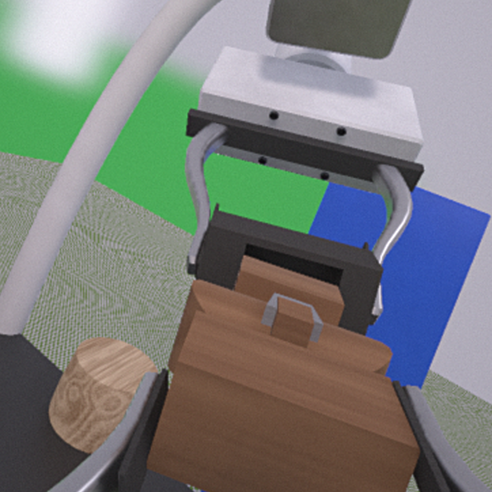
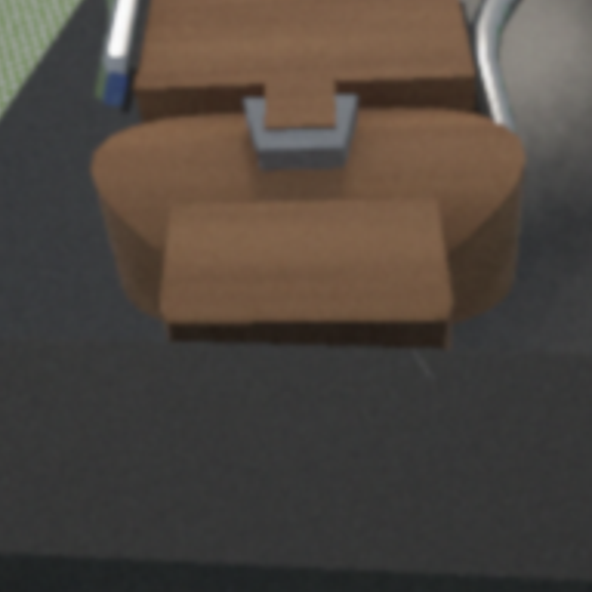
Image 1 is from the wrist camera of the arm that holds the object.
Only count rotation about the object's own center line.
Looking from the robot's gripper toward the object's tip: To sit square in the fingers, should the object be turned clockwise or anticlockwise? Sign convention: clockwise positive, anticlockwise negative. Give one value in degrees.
-18
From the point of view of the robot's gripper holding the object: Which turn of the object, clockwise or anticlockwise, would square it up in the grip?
Anticlockwise
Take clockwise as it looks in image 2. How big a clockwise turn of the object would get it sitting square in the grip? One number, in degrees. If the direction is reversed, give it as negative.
+18
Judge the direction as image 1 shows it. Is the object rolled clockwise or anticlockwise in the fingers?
Clockwise
